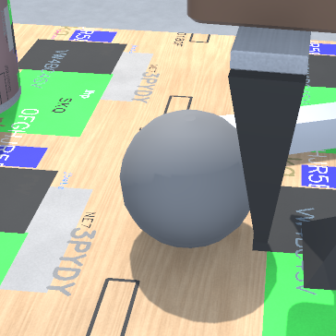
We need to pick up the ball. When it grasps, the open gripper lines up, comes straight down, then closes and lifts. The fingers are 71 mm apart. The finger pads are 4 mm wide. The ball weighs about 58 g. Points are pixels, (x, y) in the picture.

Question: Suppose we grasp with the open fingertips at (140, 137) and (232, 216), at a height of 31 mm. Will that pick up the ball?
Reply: Yes
